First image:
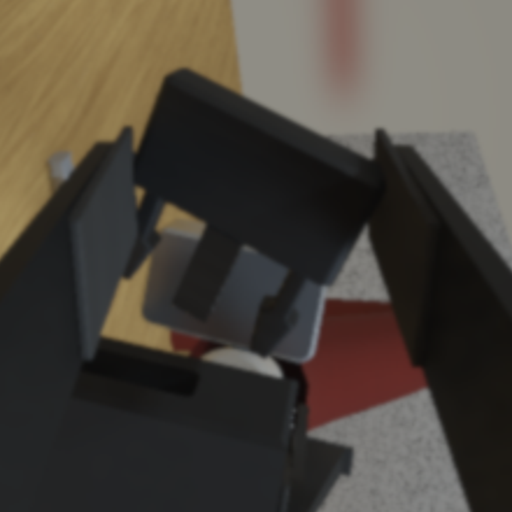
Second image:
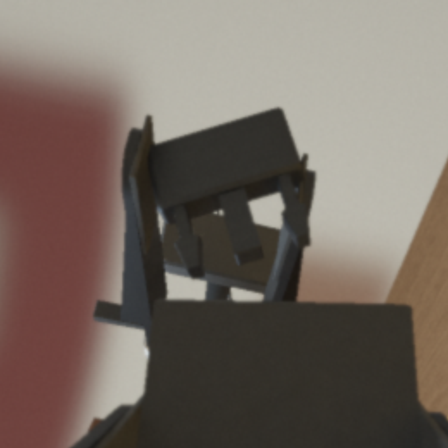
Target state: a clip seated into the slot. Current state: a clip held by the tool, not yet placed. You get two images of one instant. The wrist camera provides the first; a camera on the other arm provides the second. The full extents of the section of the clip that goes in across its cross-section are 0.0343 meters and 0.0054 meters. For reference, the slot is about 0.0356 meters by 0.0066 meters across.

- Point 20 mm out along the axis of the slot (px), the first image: (108, 270)
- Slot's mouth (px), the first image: (105, 363)
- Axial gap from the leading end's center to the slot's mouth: 14 mm
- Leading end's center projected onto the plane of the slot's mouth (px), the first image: (186, 370)

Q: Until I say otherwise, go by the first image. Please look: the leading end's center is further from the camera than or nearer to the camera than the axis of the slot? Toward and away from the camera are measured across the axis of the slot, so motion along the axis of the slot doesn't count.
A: Nearer

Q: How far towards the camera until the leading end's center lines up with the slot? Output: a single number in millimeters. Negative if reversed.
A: -2

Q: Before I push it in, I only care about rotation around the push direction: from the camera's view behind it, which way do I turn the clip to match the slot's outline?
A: Counterclockwise

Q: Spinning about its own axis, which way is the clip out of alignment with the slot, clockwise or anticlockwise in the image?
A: It's out clockwise.
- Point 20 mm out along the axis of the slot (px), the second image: (310, 245)
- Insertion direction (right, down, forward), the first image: [-0.10, 0.94, 0.33]

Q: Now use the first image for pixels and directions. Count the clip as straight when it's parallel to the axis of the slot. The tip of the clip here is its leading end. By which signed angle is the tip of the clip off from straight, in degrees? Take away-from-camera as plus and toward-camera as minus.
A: +5°

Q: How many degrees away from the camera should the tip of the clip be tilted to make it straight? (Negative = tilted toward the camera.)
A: -5°
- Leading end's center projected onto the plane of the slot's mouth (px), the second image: (247, 308)

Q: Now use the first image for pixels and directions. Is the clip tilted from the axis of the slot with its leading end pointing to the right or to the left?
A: Left
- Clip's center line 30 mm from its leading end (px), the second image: (222, 162)
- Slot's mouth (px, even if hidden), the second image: (309, 316)
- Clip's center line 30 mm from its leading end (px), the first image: (256, 168)

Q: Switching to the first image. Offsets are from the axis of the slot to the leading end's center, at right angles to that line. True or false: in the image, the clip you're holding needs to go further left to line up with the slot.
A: True
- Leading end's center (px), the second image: (249, 257)

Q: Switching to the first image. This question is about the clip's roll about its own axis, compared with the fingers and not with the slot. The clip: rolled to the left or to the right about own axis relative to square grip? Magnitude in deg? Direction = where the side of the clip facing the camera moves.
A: Left, 17 degrees
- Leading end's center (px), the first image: (192, 307)
